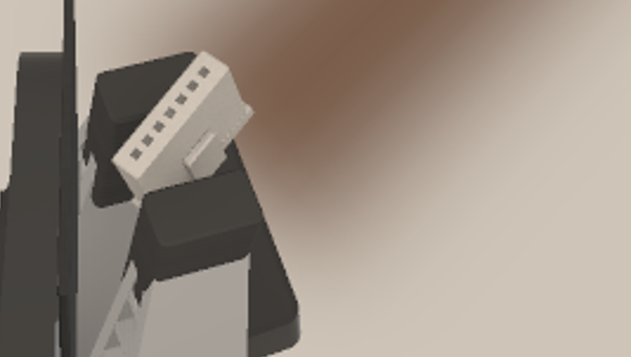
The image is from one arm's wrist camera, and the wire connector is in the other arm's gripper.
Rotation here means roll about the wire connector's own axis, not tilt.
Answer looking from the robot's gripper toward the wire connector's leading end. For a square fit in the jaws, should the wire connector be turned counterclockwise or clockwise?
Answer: counterclockwise

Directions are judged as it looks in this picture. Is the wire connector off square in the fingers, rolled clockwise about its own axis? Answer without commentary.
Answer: no
